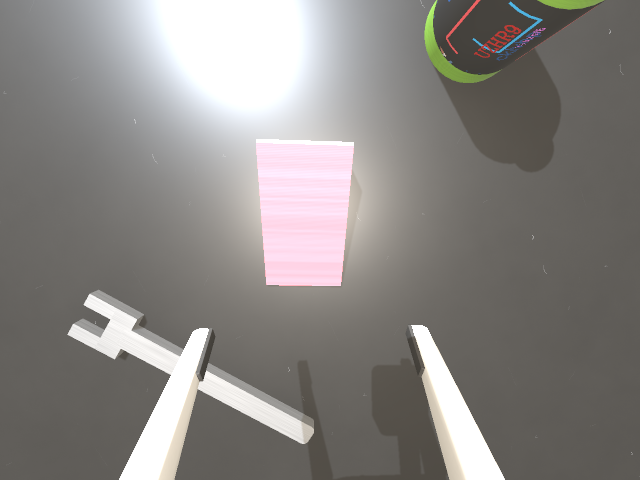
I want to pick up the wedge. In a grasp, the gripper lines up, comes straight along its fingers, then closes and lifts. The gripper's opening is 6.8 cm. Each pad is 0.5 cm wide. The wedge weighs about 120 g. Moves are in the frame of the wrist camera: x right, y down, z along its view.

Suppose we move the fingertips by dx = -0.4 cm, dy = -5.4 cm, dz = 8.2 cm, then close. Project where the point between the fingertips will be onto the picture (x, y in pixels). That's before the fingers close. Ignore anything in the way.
[307, 205]

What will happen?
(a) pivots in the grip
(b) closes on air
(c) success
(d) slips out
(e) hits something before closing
b
